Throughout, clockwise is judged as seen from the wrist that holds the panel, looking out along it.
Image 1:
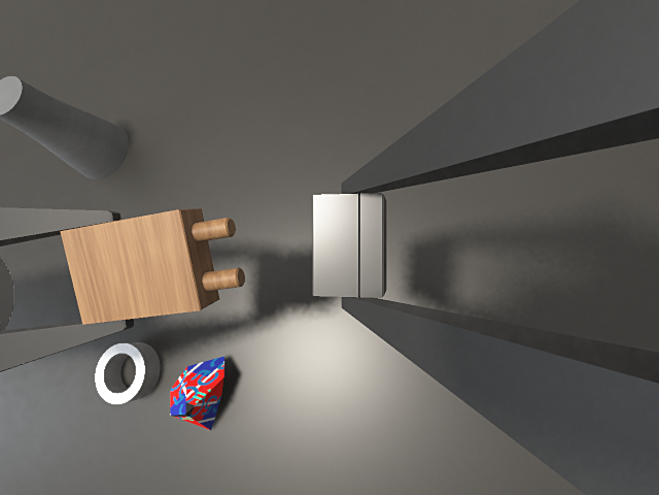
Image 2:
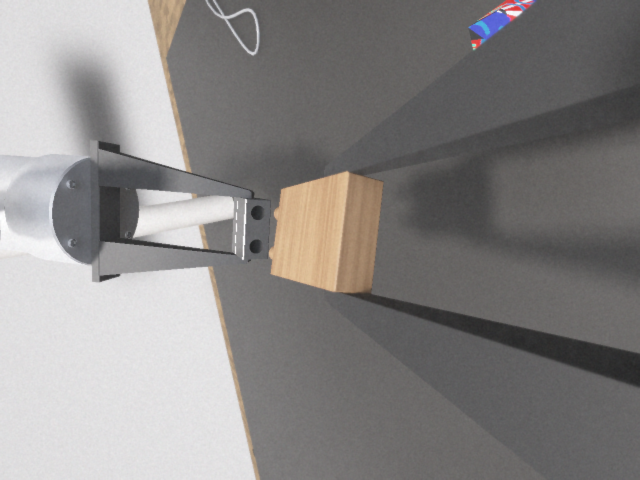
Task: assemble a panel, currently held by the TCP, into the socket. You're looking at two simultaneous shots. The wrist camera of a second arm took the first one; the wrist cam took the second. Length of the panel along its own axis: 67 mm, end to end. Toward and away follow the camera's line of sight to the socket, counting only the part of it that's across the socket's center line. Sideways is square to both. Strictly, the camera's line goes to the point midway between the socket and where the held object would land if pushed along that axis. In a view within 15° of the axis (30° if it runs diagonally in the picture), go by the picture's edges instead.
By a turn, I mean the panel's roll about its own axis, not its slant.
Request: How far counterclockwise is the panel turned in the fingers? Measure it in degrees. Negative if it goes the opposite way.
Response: -7.4

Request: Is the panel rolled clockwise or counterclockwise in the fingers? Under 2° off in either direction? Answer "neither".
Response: clockwise
